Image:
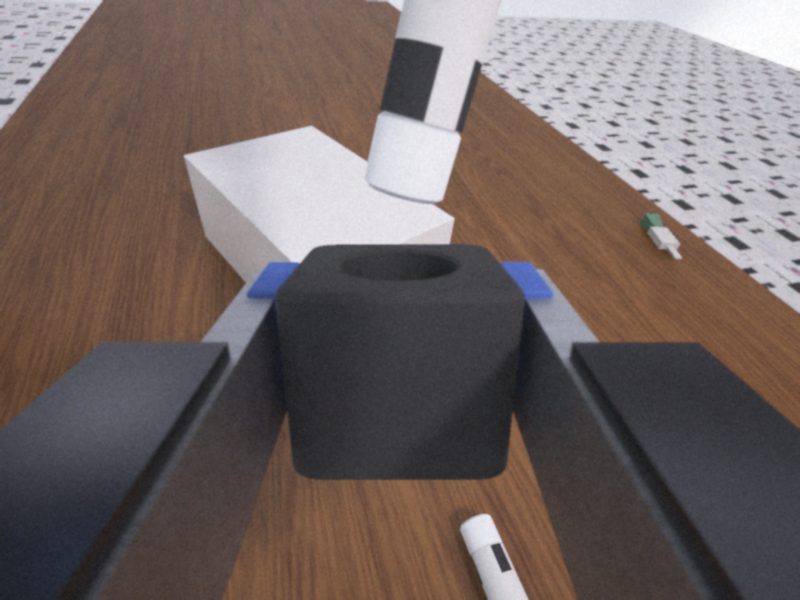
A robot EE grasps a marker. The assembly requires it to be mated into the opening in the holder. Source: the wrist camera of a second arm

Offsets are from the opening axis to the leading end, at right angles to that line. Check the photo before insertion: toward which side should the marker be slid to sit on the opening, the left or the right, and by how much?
The left, 1 mm
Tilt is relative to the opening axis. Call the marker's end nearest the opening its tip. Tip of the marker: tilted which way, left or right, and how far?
14.7° to the left
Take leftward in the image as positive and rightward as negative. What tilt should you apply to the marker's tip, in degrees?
-14.7°
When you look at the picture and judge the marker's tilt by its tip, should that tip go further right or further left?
The tip should go further right.
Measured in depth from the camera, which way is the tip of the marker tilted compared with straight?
Away from the camera
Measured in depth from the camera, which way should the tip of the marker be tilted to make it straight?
Toward the camera
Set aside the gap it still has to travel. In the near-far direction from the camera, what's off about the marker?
It's too far from the camera.
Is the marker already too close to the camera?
No
